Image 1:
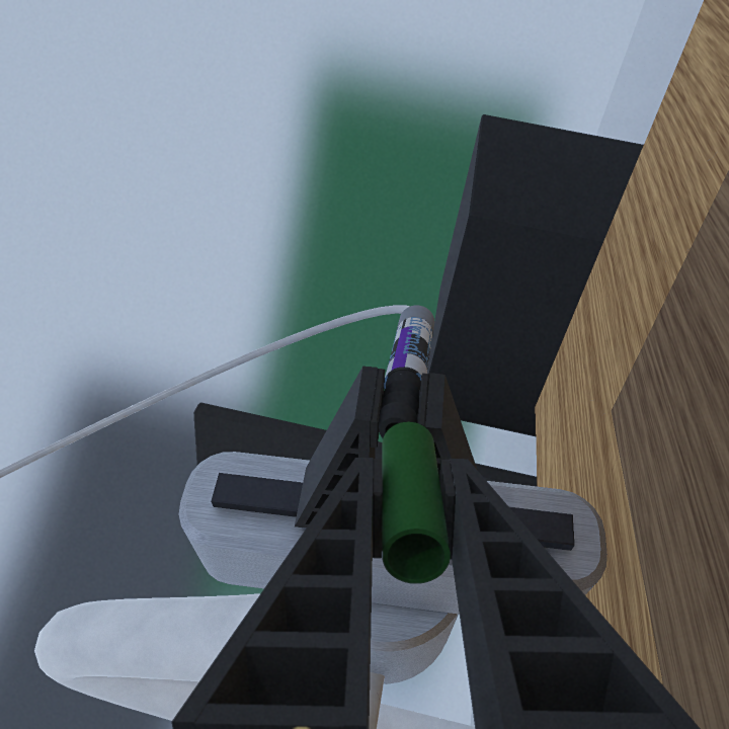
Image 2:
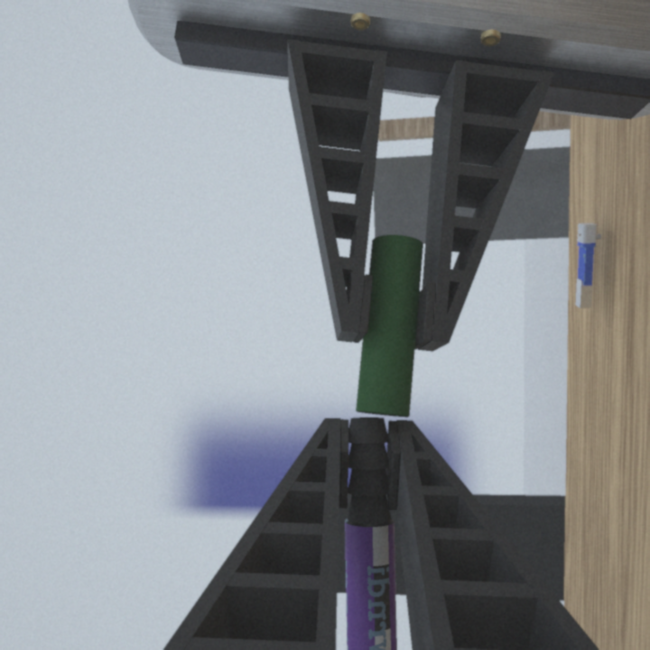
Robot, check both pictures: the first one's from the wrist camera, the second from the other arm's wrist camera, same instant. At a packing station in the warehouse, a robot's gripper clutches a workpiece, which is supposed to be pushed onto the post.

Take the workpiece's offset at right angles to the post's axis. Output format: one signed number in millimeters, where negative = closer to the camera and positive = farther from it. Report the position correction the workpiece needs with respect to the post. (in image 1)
-2.7
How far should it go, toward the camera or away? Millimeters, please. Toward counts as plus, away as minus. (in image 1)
+2.7 mm
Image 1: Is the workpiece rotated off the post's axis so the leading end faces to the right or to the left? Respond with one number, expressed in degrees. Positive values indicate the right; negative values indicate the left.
-6
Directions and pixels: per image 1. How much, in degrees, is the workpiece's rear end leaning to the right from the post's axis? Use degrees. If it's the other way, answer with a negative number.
6
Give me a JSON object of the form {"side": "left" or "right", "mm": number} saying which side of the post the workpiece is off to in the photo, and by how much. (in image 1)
{"side": "right", "mm": 3.9}
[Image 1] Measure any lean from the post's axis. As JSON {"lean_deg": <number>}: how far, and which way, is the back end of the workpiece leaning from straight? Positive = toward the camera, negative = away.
{"lean_deg": 5}
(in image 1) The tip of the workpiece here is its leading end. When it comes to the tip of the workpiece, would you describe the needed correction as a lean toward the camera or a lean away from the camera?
Toward
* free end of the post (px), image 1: (395, 431)
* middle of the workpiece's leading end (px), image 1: (407, 444)
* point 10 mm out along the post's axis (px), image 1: (391, 452)
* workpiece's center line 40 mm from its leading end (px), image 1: (414, 537)
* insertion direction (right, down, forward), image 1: [0.15, -0.44, 0.89]
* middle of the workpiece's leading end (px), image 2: (382, 414)
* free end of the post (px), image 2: (367, 418)
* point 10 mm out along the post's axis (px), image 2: (366, 379)
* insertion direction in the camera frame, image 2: [0.01, 0.99, -0.10]
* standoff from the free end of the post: 1.0 mm
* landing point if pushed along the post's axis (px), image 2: (382, 418)
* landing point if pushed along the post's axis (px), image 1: (408, 442)
